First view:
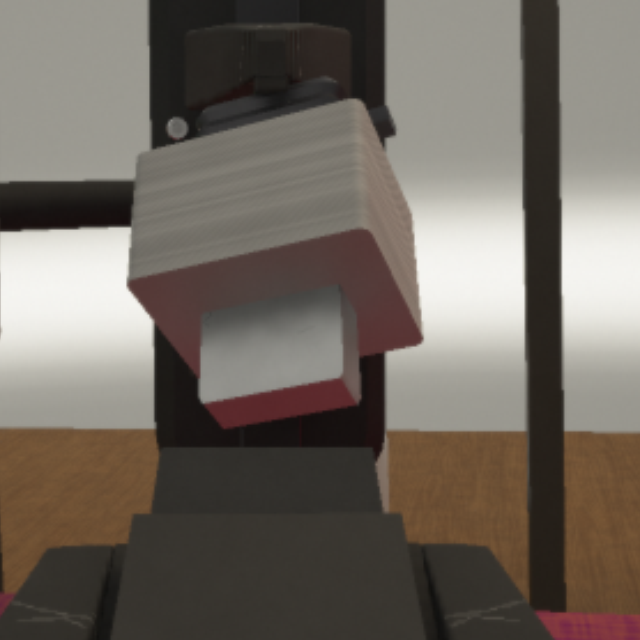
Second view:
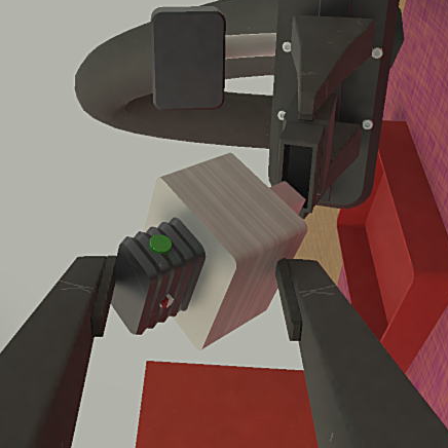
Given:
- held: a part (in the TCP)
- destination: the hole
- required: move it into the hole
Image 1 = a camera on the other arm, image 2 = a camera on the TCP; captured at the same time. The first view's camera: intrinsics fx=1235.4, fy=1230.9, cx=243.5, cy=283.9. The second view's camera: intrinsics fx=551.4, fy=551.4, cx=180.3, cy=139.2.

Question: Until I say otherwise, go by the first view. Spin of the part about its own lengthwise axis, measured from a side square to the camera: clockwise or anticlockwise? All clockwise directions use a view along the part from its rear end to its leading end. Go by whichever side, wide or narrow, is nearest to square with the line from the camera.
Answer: clockwise
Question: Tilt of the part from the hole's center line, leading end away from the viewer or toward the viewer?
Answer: away
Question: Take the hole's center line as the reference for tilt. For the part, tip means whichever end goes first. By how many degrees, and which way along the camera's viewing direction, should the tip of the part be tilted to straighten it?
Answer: 32° toward the camera
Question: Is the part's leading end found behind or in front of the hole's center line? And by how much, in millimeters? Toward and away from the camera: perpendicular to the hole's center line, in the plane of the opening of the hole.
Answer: 0 mm
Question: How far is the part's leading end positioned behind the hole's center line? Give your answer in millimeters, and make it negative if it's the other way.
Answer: 0
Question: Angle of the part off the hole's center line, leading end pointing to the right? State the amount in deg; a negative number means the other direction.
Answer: -1
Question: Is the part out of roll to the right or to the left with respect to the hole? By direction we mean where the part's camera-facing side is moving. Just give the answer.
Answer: left
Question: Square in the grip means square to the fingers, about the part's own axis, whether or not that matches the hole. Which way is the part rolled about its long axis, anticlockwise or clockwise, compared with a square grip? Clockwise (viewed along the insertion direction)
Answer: clockwise
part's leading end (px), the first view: [280, 404]
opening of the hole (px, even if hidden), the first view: [266, 490]
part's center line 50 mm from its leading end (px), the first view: [277, 122]
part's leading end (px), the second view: [284, 215]
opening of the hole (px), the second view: [295, 176]
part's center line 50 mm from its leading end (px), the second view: [131, 288]
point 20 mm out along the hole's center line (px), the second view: [285, 207]
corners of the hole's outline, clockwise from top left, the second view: [284, 143], [313, 147], [307, 208], [279, 204]
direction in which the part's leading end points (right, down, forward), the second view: [0.78, -0.24, 0.58]
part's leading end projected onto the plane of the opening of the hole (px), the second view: [295, 182]
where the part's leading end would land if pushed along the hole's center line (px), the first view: [282, 490]
